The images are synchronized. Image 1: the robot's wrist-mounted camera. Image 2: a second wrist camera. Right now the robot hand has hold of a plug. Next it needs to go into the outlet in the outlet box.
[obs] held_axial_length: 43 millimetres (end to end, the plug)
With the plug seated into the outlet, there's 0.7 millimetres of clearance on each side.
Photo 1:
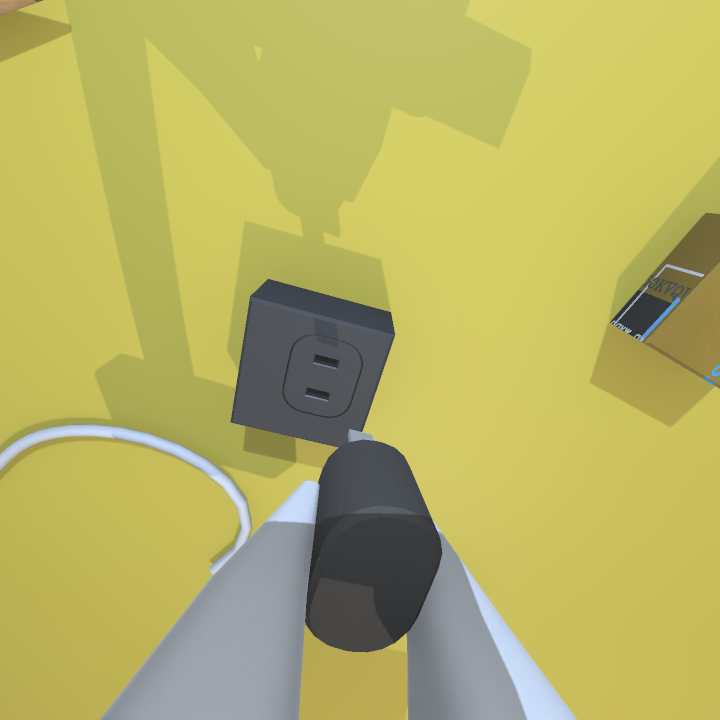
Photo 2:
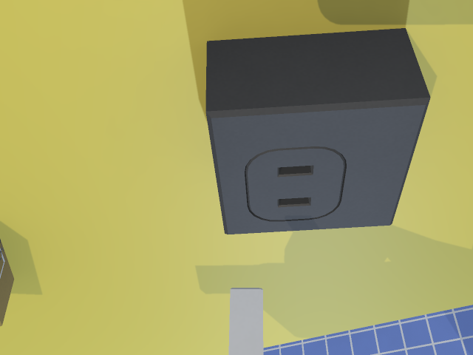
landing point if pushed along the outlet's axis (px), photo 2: (242, 180)
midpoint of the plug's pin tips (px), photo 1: (352, 454)

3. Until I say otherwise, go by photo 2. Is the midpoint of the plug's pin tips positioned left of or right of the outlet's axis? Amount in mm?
left, 12.6 mm
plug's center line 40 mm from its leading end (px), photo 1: (370, 571)
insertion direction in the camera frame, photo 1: [0.02, -0.43, 0.90]
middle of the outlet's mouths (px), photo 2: (294, 187)
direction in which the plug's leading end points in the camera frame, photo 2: [0.01, -0.90, 0.44]

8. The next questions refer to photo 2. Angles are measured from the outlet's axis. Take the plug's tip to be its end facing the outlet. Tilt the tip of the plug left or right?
Left
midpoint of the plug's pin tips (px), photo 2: (246, 295)

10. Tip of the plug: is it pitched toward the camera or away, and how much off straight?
Toward, 12°

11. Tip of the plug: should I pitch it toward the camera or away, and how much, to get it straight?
Away, 12°

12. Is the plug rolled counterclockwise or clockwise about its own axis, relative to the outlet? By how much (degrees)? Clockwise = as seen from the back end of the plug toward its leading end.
clockwise, 3°
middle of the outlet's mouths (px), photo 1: (321, 378)
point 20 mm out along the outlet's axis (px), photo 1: (314, 411)
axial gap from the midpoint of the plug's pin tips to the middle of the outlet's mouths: 29.7 mm
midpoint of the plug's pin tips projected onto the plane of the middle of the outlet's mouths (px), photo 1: (355, 397)

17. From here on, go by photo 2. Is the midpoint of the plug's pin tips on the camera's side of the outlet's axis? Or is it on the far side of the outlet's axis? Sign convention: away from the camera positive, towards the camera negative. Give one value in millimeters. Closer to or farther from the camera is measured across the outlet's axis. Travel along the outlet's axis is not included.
-4.4
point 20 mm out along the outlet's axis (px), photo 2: (303, 259)
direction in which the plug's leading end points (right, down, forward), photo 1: [-0.09, -0.25, 0.96]
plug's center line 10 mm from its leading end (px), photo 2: (246, 346)
